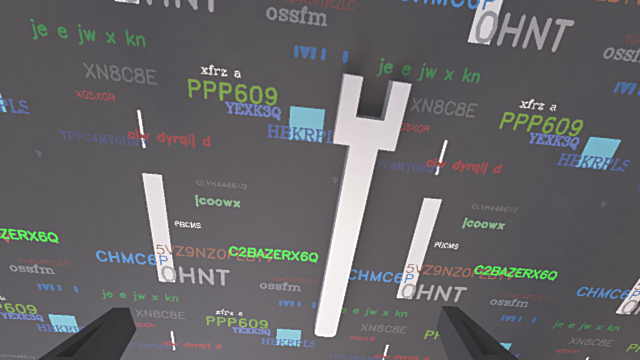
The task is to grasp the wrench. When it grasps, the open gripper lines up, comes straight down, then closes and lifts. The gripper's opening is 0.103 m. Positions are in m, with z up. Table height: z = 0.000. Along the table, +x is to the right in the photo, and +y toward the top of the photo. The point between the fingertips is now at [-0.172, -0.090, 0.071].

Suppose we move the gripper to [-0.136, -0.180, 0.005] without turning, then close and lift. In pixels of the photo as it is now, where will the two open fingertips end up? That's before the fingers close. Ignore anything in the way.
[279, 332] and [431, 331]

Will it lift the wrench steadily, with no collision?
Yes.

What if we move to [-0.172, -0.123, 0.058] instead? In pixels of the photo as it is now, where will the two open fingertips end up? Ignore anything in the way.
[170, 349] and [414, 348]

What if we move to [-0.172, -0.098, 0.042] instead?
[176, 276] and [410, 275]

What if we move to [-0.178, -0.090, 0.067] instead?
[122, 309] and [417, 308]

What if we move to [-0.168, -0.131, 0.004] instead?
[222, 275] and [392, 274]
